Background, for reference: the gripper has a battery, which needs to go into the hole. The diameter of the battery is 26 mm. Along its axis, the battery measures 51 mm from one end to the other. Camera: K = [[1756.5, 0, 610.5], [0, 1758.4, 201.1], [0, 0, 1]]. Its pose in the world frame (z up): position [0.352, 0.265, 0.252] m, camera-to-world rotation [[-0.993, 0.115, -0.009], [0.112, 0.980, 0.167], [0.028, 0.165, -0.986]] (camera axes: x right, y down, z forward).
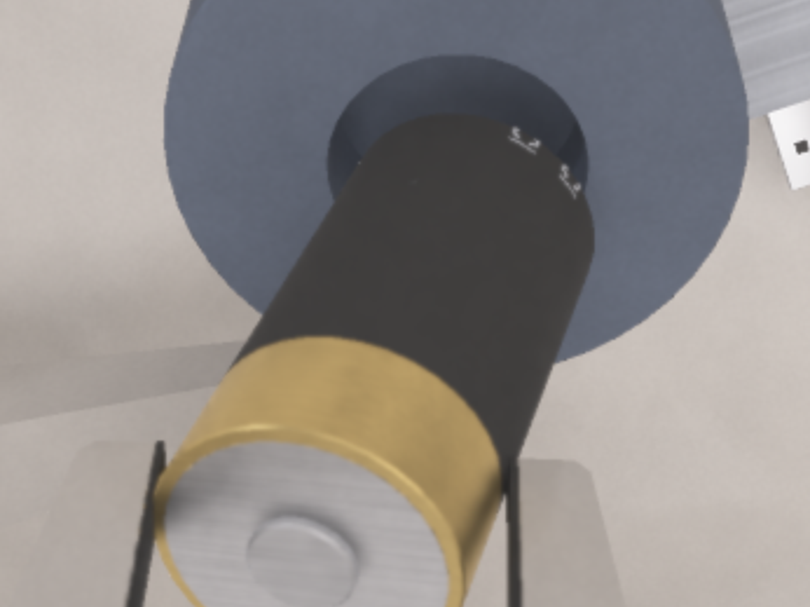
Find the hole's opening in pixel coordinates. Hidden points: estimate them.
(458, 169)
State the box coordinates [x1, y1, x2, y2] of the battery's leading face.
[350, 111, 595, 326]
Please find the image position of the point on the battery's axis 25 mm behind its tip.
(399, 368)
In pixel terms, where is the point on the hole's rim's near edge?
(457, 54)
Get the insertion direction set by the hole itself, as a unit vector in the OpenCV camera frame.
[-0.07, -0.55, 0.83]
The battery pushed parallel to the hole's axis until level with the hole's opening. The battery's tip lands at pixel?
(471, 187)
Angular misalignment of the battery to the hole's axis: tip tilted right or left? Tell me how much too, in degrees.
15.6° right
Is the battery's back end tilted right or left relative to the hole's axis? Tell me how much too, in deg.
15.6° left
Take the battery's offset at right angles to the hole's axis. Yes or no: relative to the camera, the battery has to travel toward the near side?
Yes
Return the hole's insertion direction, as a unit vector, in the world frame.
[0.00, -0.41, -0.91]
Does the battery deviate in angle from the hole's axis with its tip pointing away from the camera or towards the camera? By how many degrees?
1.2° away
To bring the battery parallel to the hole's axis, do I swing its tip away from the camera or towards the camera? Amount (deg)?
1.2° towards
